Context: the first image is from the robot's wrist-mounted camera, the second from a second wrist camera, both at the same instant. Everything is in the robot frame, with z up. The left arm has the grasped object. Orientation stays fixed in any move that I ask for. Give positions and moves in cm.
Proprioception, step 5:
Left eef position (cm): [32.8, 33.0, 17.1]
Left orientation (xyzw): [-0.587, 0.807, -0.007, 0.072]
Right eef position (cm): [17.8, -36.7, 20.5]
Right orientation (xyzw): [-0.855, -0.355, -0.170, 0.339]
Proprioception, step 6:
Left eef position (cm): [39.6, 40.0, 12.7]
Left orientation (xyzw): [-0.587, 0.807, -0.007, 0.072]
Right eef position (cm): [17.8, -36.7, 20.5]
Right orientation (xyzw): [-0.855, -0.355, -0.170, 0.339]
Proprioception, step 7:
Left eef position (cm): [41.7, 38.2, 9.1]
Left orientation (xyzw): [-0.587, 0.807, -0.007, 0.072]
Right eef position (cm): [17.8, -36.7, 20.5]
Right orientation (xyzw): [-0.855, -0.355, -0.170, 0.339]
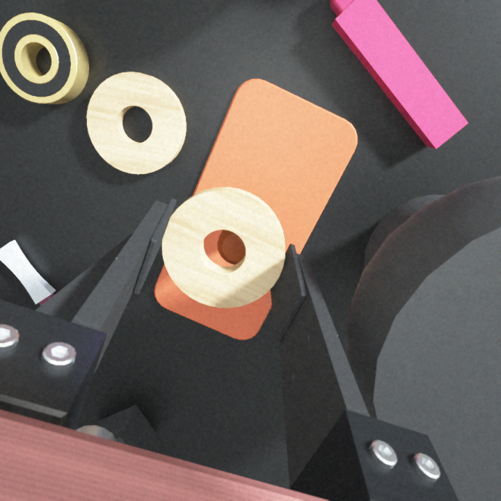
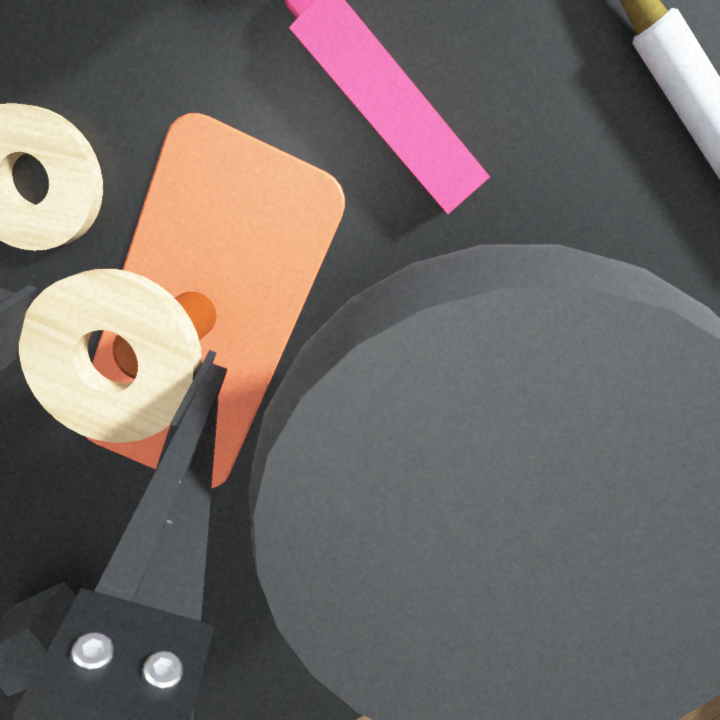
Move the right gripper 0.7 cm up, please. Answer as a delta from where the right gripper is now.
[0.0, 0.0, 0.7]
